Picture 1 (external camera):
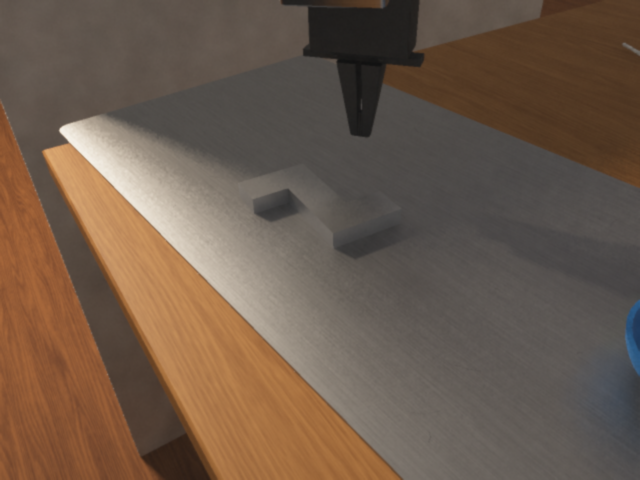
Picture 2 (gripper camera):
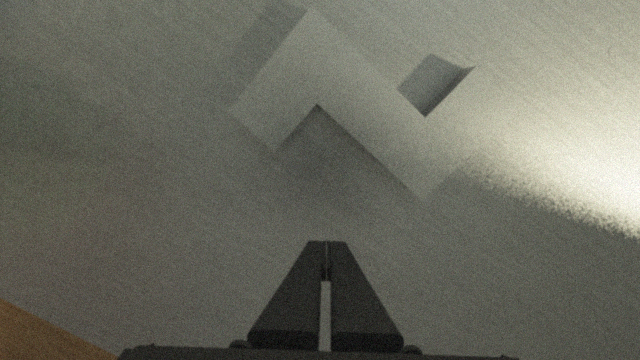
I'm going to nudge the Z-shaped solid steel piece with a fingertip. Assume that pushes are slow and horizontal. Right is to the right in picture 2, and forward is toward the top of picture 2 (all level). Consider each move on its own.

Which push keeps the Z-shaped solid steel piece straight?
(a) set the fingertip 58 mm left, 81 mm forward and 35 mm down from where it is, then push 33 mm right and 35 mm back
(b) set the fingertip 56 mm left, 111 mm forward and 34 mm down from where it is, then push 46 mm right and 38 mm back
(b)

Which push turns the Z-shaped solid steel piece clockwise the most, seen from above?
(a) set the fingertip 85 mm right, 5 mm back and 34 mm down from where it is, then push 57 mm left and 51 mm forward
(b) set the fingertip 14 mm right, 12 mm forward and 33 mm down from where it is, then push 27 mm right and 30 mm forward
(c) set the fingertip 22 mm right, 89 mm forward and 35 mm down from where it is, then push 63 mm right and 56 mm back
(c)

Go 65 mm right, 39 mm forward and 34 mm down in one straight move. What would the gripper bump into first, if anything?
The Z-shaped solid steel piece

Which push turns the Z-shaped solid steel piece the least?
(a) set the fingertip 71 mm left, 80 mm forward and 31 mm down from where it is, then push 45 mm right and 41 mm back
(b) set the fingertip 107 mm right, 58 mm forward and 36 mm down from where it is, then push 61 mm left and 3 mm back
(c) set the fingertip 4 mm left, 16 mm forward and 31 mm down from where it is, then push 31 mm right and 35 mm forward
(b)
